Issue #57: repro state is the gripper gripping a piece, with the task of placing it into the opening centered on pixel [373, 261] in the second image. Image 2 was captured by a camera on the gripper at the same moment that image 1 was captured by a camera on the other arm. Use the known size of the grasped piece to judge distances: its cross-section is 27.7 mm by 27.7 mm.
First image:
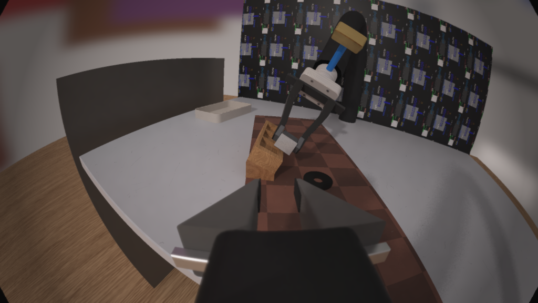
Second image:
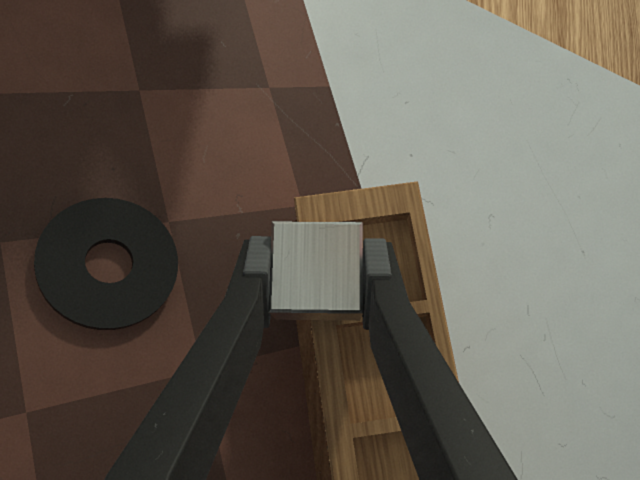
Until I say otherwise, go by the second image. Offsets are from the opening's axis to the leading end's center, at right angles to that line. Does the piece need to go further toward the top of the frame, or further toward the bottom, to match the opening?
Further toward the top

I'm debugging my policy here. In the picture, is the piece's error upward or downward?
Downward

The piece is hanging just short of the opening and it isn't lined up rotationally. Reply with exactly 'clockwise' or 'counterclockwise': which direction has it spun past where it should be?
clockwise

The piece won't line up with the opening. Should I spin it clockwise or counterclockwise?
Spin it 9° counterclockwise.

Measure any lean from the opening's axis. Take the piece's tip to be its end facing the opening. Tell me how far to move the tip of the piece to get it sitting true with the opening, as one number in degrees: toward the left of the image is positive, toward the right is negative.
2°

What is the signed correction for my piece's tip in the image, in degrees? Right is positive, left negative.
-2°

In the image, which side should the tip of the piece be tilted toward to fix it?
Left

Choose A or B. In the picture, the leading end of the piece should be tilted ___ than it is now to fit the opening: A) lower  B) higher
A

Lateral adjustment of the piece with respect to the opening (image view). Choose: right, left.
Right
